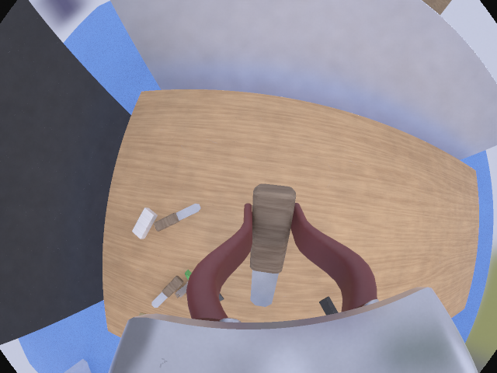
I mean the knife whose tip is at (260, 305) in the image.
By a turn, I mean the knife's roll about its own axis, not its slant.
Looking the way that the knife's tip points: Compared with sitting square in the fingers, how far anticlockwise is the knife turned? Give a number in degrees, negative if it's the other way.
-12

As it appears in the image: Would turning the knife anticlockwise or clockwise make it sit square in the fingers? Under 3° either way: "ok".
Anticlockwise
